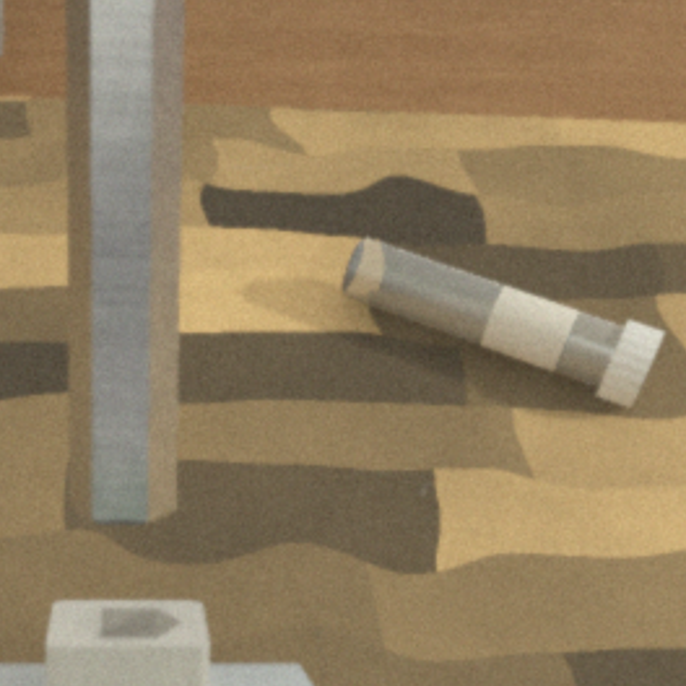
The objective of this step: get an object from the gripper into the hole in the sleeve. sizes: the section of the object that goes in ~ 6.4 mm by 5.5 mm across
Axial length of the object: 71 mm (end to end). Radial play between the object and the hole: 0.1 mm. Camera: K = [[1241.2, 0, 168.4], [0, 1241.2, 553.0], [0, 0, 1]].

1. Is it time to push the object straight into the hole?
Not yet. Roll the object 3° anticlockwise, as seen from its back end. Move the object 0.1 cm toward the viewer. Then push it straight in.
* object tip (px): (122, 514)
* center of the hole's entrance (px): (128, 622)
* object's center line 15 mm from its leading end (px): (123, 258)
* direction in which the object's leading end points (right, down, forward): [-0.01, 0.96, 0.29]
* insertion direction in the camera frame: [-0.01, 0.96, 0.27]
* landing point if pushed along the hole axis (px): (122, 615)
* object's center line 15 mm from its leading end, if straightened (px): (123, 258)
